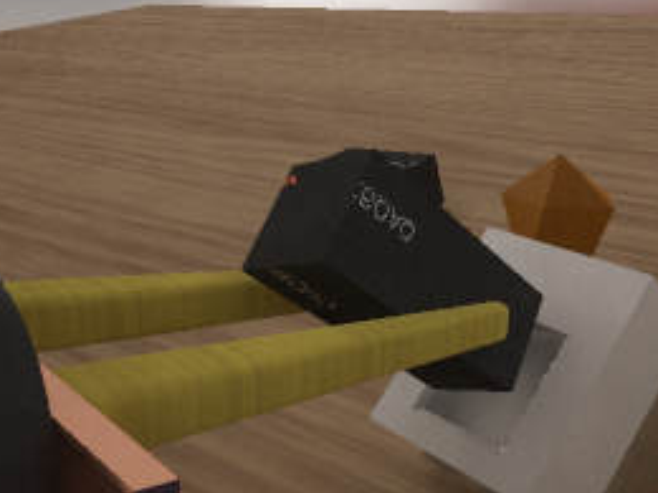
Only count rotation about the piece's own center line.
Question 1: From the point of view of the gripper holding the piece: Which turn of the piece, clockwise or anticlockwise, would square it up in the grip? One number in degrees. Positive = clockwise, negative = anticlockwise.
17

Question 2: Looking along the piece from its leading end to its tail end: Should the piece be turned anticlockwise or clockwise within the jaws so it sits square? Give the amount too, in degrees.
anticlockwise, 17°

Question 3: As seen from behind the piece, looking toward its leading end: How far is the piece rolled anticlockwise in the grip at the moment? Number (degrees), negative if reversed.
17

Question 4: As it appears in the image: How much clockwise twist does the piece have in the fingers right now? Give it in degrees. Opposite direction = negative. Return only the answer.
-17
